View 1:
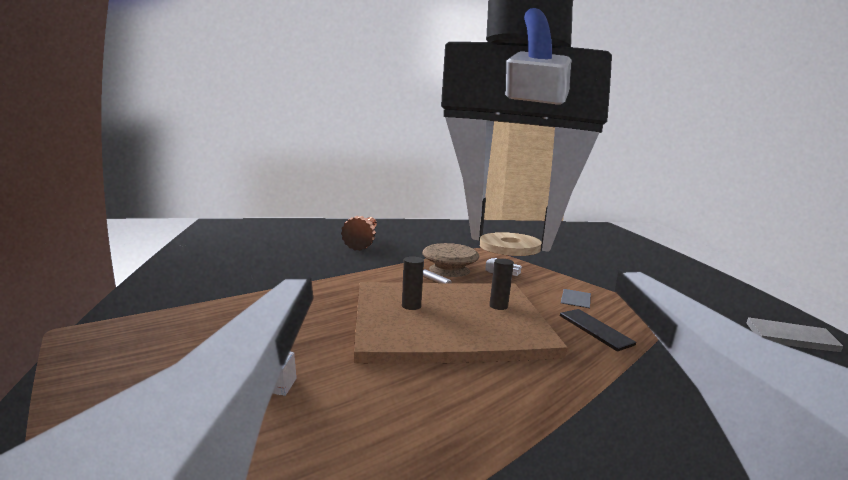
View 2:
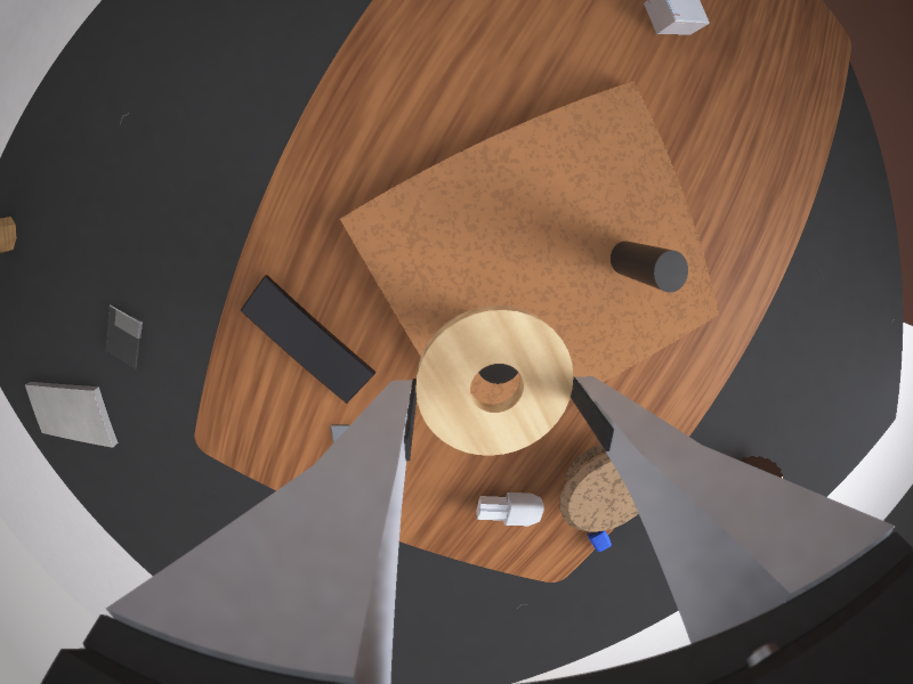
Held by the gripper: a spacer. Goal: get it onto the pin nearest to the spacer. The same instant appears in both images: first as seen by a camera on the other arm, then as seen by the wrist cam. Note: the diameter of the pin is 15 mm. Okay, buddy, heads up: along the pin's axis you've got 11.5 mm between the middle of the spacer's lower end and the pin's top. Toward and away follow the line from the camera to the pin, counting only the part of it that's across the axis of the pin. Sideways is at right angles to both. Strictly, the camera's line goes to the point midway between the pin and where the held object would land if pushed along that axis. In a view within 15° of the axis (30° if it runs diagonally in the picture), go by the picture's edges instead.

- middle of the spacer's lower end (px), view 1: (510, 247)
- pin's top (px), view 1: (504, 261)
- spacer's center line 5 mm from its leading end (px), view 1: (510, 240)
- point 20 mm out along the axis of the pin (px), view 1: (507, 235)
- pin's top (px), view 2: (499, 363)
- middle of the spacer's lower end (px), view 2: (493, 380)
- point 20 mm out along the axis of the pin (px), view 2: (509, 389)
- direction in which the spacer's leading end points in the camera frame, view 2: [-0.07, -0.32, 0.95]
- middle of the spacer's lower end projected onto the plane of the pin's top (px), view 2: (489, 366)
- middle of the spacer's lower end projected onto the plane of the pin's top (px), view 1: (508, 261)

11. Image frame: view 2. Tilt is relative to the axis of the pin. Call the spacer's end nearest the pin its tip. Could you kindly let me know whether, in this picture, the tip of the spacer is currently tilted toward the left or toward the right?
The tip is tilted toward the left.

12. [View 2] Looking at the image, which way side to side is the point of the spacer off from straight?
Left

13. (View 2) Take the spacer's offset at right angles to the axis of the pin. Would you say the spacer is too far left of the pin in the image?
Yes

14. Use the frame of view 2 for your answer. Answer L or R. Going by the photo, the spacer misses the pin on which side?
L

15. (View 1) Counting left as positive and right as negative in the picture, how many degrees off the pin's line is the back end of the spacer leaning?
2°

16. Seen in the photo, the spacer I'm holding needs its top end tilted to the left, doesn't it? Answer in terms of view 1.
No
